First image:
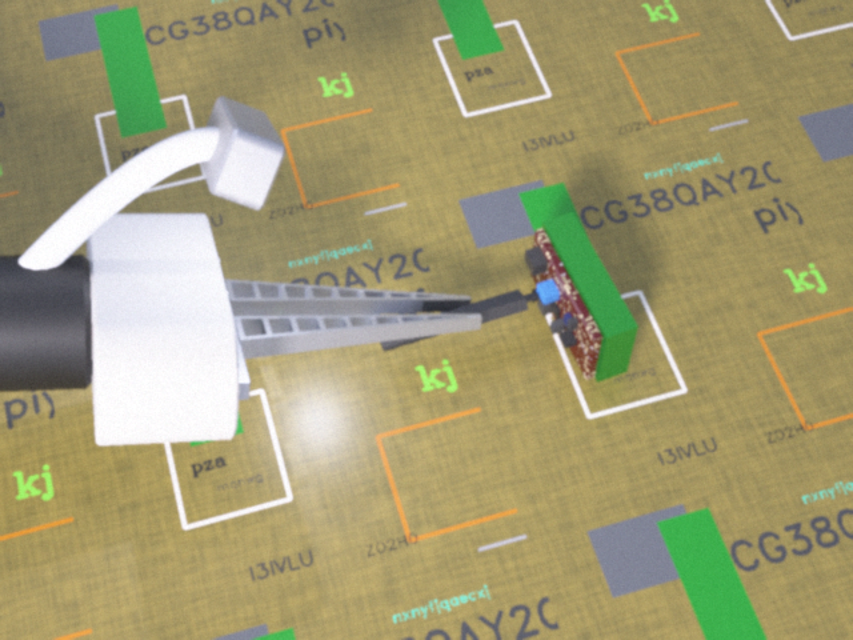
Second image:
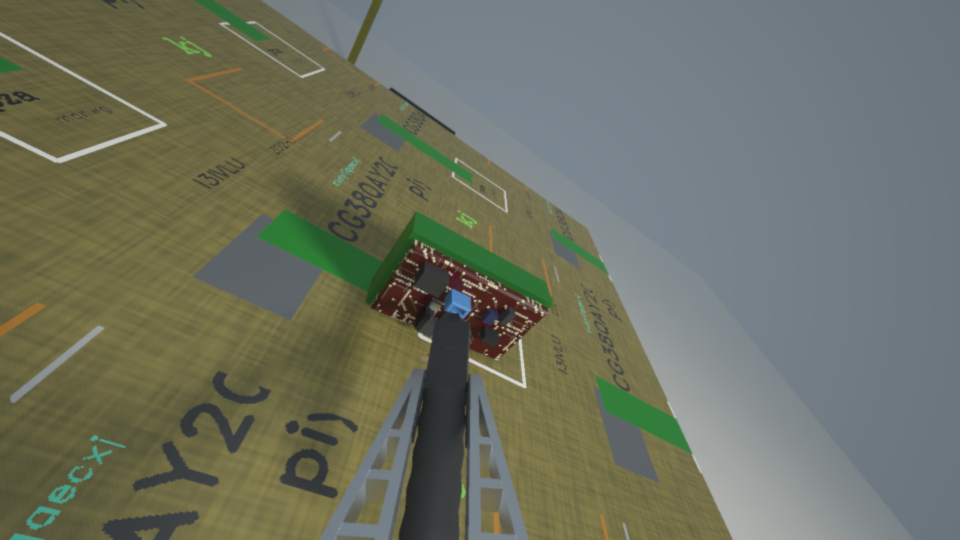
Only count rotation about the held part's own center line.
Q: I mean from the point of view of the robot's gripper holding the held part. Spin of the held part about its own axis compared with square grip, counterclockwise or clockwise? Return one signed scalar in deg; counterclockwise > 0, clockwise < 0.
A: 8
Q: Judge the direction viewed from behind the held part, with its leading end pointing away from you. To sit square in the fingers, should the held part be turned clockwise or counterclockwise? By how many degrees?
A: clockwise, 8 degrees
